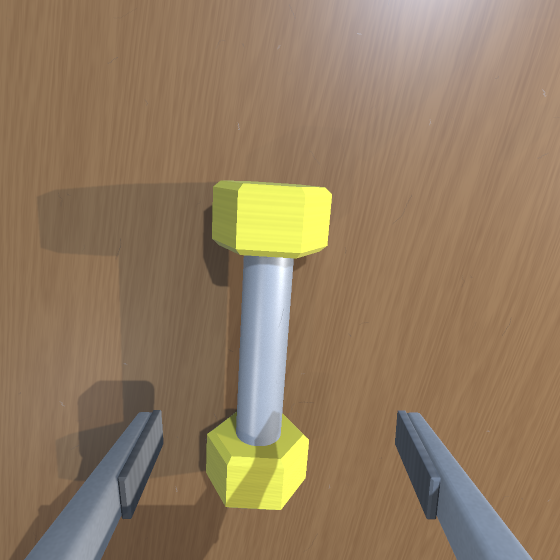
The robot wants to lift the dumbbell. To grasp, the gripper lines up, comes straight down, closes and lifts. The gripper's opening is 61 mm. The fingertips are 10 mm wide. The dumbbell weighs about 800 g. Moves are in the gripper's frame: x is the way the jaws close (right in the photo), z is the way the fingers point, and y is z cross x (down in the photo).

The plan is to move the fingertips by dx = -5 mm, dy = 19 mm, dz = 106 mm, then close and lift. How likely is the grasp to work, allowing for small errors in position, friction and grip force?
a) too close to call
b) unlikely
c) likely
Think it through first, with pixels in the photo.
Open fingertips: [210, 339] and [328, 339]
Their height above the table: 19 mm
Way in: clear.
The fingers overlap it by 17 mm from their tips.
Width at the pads: 24 mm
Once gripped, the pads press on it head-on.
Weight: about 800 g
Center of mass: [263, 345], 1 mm horizontally from the middle of where it's gripped
The pads can hold that.
Answer: c

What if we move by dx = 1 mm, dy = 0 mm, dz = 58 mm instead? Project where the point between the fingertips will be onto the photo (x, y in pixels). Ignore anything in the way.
[281, 340]

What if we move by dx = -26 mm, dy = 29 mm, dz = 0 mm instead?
[186, 516]
